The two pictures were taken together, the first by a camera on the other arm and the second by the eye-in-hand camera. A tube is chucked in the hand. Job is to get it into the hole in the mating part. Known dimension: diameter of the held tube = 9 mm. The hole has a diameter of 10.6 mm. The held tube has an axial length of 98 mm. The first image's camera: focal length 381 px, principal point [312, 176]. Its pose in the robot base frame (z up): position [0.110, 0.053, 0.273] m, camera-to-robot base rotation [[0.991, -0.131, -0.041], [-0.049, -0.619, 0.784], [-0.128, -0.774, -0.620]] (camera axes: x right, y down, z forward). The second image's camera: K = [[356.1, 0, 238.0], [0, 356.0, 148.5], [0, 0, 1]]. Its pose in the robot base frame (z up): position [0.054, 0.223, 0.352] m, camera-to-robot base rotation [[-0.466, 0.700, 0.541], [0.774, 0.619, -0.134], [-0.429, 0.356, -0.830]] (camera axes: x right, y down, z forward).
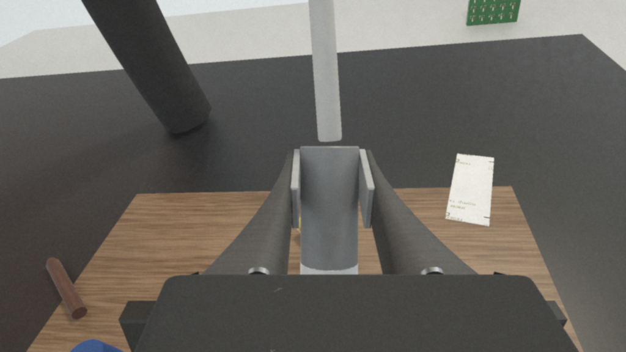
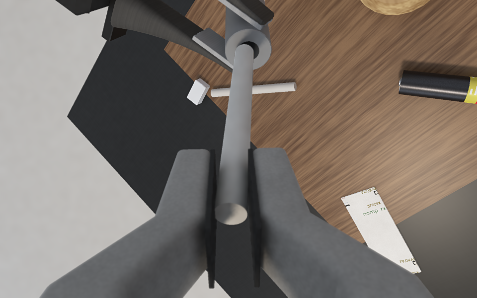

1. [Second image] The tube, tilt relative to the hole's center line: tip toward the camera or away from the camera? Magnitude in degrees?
Away, 7 degrees

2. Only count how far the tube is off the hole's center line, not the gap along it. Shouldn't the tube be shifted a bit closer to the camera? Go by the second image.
No

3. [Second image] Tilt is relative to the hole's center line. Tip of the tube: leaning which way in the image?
Right

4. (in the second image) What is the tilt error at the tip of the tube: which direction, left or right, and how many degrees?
Right, 3°
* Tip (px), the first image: [330, 140]
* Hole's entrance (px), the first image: [329, 146]
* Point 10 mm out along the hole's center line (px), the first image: [329, 120]
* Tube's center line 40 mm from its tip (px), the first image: [322, 29]
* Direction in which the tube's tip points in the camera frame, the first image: [0.07, 0.98, 0.19]
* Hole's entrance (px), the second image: [248, 51]
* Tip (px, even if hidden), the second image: [244, 52]
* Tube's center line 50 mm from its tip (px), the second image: [239, 111]
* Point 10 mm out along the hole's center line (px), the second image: [249, 62]
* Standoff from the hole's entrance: 2.3 mm
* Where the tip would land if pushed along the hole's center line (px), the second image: [244, 49]
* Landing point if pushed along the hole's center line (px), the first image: [330, 146]
